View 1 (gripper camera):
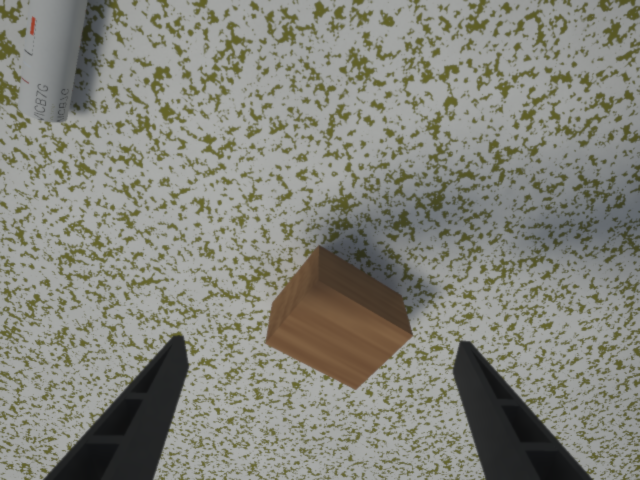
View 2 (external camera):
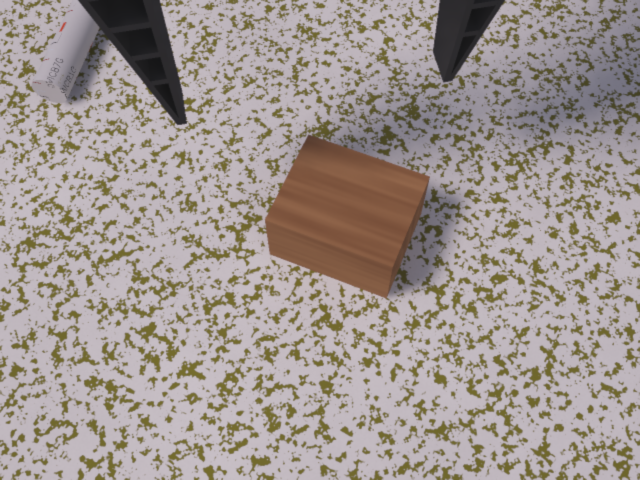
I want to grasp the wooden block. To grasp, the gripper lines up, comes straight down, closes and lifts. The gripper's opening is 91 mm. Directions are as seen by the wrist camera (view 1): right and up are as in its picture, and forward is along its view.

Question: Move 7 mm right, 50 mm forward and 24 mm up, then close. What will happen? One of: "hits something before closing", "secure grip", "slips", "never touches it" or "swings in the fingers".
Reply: slips
